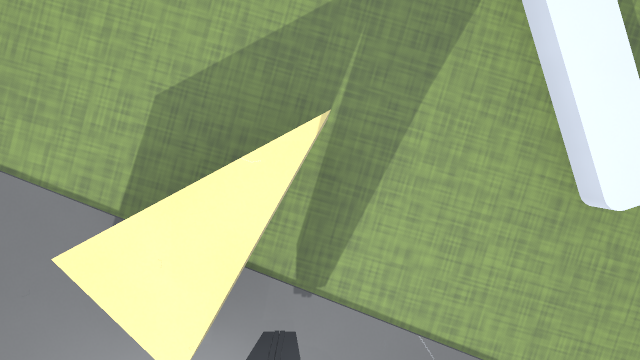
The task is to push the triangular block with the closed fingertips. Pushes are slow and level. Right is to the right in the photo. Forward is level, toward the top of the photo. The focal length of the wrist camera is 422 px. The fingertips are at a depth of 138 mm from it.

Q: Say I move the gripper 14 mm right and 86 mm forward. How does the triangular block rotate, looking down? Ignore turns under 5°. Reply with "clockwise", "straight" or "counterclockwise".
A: counterclockwise
